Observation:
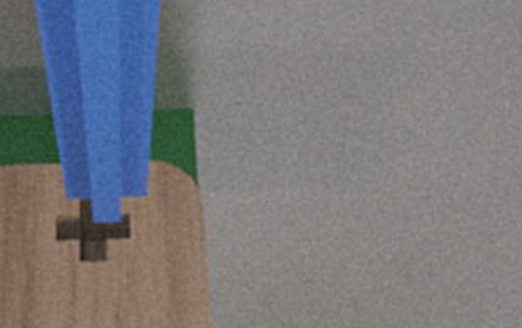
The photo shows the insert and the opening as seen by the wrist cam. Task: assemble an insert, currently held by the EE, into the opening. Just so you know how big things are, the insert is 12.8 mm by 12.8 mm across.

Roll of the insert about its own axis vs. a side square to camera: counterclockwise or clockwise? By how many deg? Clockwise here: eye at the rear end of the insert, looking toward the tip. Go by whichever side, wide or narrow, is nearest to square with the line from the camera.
clockwise, 1 degree
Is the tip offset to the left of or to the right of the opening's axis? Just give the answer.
right
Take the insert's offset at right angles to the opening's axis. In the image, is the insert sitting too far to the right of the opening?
Yes
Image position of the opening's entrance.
[93, 226]
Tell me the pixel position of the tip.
[106, 187]
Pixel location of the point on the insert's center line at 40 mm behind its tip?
[99, 29]
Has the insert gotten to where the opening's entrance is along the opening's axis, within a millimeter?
no
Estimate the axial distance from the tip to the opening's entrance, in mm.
15.4 mm
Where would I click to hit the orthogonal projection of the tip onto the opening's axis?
[89, 188]
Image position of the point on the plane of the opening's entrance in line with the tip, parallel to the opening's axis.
[108, 225]
